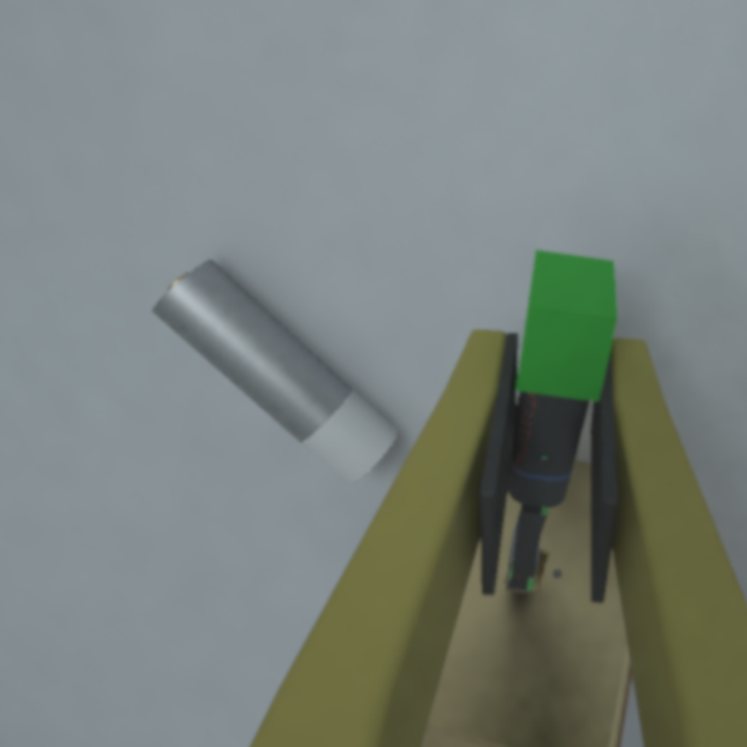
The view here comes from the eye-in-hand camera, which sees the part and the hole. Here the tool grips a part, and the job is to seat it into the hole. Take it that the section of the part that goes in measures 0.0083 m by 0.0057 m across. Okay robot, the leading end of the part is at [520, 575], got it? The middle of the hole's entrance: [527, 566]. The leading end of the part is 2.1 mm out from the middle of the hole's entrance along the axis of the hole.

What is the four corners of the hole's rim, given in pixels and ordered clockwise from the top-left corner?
[518, 545], [548, 552], [536, 589], [505, 581]

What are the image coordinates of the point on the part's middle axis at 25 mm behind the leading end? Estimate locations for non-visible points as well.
[535, 494]

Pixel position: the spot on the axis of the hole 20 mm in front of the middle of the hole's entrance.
[527, 502]

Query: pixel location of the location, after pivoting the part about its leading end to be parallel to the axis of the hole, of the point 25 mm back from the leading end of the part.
[519, 491]

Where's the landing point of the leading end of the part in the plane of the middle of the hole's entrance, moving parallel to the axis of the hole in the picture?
[520, 581]

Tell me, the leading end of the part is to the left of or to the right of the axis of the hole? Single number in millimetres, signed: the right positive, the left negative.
-1

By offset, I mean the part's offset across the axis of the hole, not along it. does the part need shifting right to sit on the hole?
yes

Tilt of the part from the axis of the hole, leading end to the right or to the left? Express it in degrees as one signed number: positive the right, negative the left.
-6.7

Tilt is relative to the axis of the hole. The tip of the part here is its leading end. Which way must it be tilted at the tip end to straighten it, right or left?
right

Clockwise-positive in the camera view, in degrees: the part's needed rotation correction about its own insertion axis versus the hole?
12.2°

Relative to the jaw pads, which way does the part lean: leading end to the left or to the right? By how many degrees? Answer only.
5.3 deg left

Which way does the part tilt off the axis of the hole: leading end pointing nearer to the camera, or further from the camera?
further

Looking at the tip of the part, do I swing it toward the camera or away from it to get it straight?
Toward
